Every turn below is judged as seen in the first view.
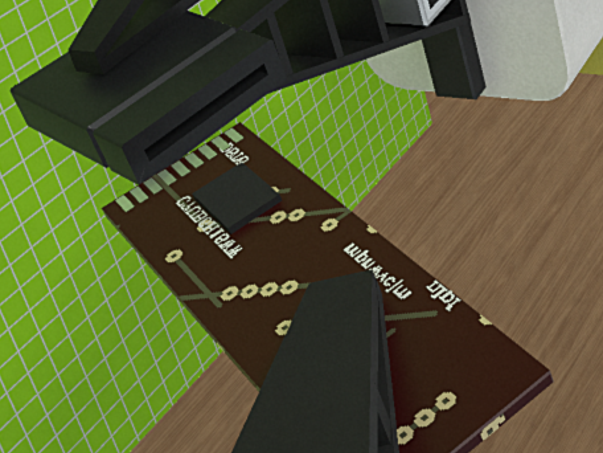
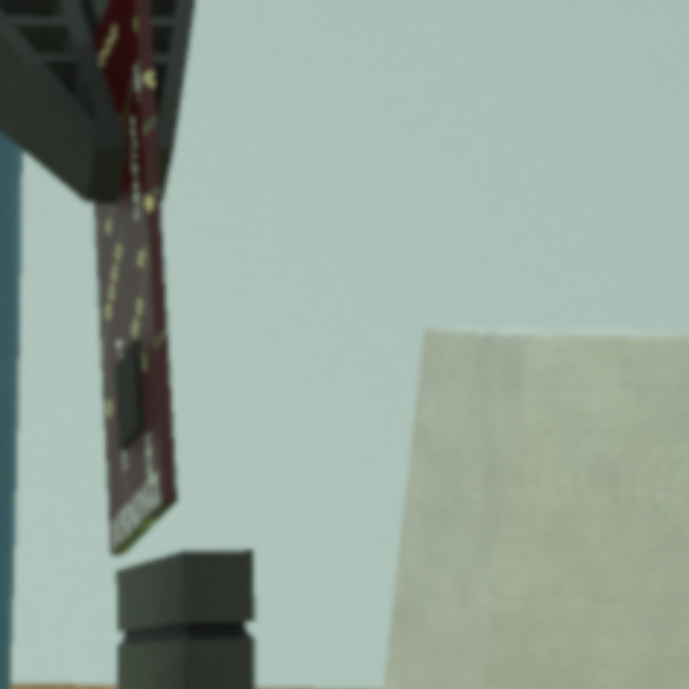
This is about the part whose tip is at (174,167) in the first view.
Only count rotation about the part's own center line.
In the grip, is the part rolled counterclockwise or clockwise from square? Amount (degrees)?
counterclockwise, 2°
